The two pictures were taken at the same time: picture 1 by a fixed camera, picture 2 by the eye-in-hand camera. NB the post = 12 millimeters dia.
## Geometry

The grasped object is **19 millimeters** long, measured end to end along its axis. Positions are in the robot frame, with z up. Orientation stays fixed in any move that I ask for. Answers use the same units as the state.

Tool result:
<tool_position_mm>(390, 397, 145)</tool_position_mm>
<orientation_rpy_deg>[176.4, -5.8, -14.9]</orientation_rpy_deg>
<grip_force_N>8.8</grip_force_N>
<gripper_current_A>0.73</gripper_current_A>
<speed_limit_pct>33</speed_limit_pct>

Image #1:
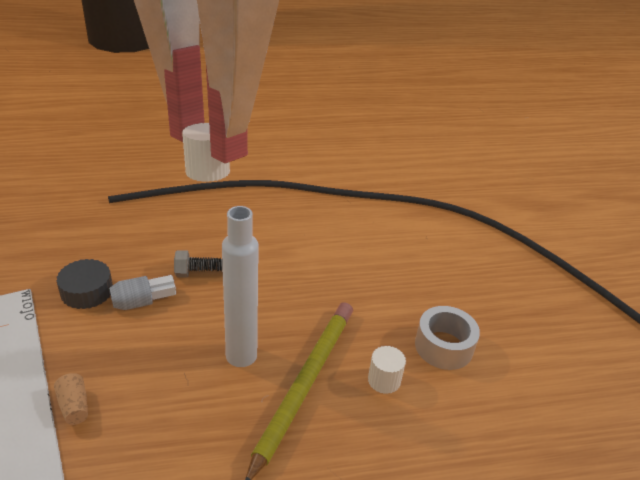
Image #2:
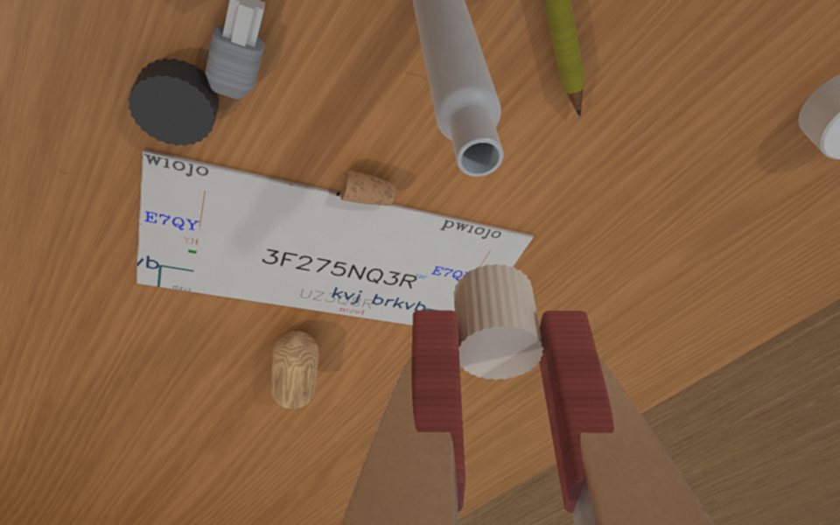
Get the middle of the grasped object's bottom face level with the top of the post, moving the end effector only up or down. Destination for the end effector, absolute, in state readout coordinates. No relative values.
(390, 397, 115)
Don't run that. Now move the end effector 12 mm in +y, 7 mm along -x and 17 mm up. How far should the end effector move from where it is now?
(-7, 12, 17)
